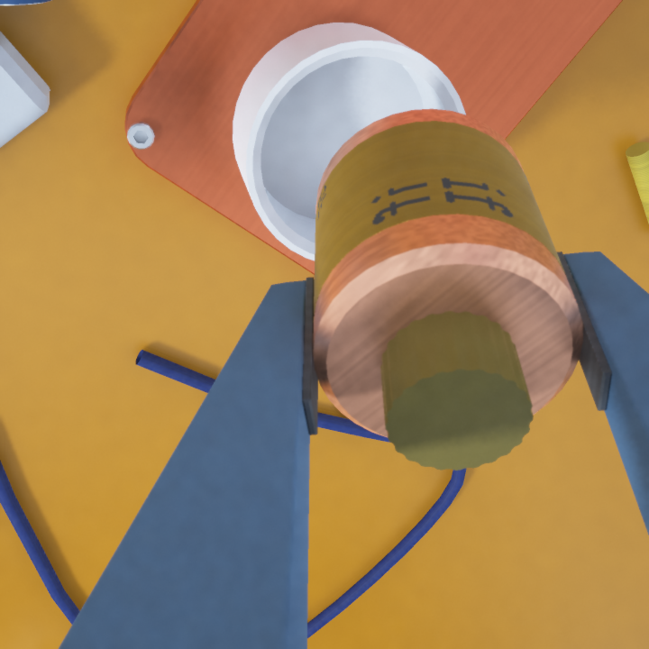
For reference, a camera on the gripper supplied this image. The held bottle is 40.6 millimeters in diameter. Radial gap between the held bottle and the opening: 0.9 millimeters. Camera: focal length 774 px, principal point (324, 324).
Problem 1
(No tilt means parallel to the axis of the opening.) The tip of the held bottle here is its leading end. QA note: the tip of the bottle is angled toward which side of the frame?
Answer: Right
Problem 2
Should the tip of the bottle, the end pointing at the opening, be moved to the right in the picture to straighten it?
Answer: No
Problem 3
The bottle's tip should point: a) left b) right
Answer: a
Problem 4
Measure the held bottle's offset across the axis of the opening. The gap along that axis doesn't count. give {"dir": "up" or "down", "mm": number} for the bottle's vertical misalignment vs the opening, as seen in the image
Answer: {"dir": "down", "mm": 2.8}
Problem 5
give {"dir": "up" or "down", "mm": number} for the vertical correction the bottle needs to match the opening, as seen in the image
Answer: {"dir": "up", "mm": 2.8}
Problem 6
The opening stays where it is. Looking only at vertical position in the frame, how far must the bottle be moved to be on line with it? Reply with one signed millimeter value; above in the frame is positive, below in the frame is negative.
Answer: +2.8 mm
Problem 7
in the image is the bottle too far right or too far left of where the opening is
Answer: too far right
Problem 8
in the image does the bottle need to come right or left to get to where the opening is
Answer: left
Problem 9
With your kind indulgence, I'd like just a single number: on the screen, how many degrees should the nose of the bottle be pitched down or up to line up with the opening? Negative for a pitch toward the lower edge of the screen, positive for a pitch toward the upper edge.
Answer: -10°
